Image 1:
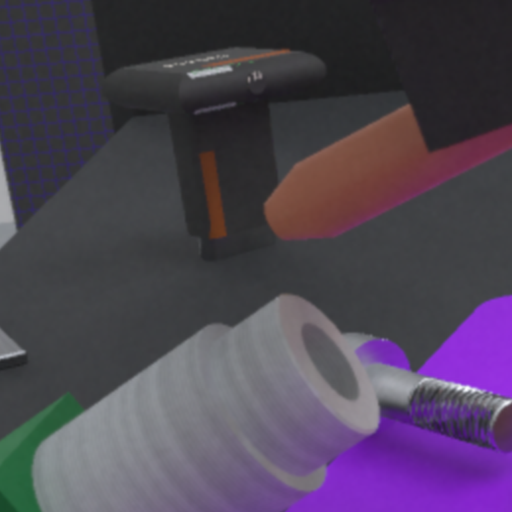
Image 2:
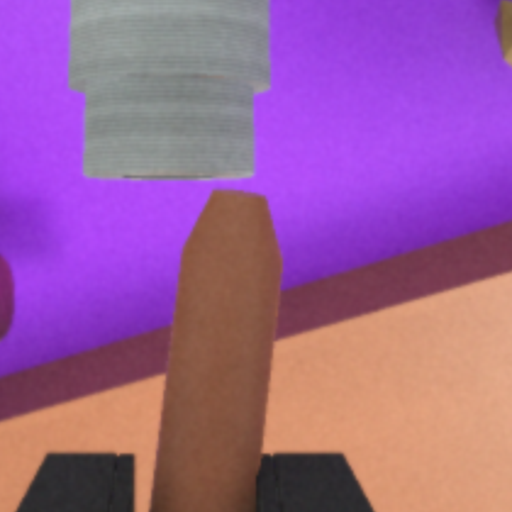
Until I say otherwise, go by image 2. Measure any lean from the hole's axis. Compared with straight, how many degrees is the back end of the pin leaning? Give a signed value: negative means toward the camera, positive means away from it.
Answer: +8°
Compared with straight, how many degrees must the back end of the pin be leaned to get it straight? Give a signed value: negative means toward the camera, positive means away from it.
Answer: -8°
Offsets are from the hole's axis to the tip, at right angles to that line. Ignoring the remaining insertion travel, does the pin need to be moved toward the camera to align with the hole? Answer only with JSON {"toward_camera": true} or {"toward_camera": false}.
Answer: {"toward_camera": false}
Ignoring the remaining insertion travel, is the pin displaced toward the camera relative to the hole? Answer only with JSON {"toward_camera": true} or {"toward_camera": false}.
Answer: {"toward_camera": true}
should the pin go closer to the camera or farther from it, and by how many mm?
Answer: farther from the camera, 17.9 mm
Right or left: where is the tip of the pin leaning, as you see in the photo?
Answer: right
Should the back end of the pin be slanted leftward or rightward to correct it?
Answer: It should be slanted rightward.
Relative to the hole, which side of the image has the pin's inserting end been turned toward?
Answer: Right
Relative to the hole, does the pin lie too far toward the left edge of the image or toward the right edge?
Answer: It lies too far toward the right edge.
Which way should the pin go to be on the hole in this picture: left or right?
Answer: left
